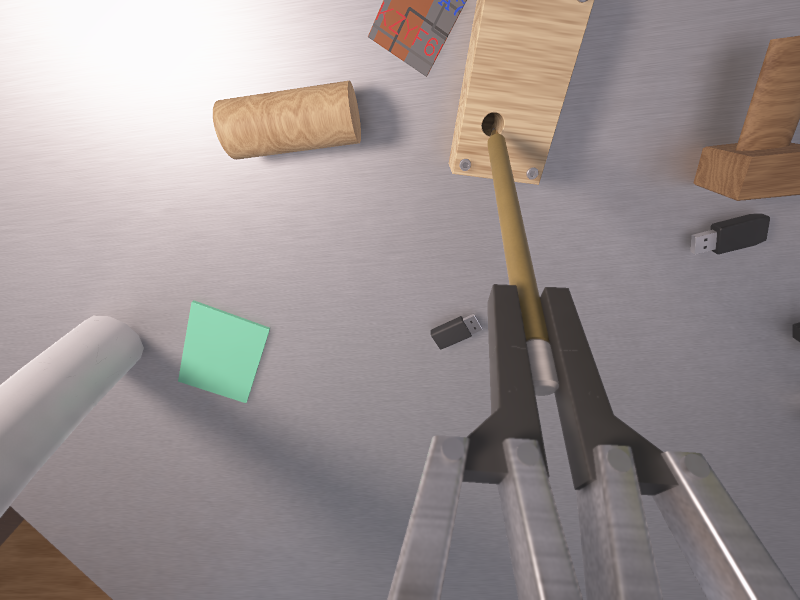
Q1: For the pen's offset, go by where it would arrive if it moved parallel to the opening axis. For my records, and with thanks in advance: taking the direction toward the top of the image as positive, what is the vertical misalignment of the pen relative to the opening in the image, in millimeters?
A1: -1.3 mm

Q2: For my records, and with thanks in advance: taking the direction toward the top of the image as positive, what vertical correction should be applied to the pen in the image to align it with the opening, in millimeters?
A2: +1.3 mm

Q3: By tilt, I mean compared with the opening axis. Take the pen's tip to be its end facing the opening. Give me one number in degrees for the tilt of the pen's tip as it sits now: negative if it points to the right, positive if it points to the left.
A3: -2°

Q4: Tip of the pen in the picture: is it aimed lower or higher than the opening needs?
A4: higher

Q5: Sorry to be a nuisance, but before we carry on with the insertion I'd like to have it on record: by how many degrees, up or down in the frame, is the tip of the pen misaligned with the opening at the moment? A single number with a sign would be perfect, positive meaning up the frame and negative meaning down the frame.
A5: +20°
